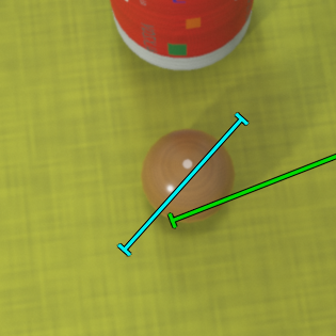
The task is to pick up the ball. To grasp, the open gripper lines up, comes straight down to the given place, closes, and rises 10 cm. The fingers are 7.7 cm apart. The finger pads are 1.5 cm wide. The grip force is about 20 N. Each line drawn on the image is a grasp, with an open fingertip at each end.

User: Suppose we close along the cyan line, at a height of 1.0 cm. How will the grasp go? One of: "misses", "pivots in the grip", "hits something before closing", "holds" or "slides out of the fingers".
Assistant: holds
